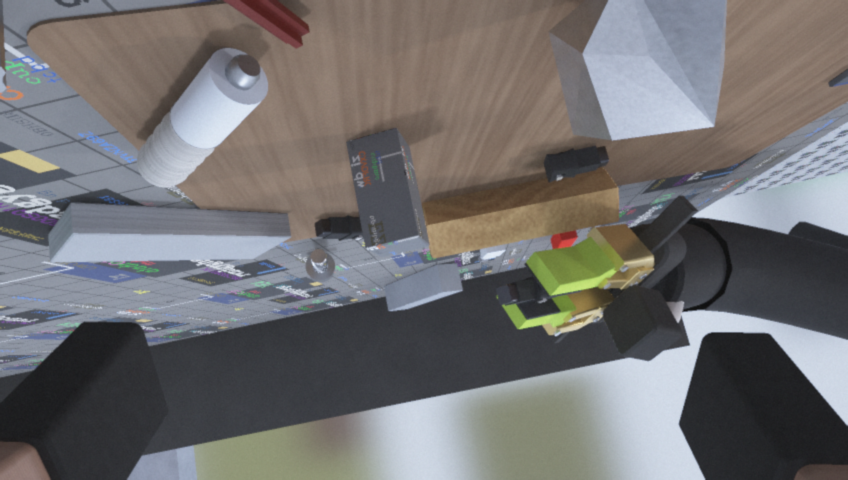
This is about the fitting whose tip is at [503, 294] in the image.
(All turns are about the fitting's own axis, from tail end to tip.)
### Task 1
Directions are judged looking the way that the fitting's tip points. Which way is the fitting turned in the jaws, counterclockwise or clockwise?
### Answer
Counterclockwise
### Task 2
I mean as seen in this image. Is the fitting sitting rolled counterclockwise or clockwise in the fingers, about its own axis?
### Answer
Clockwise
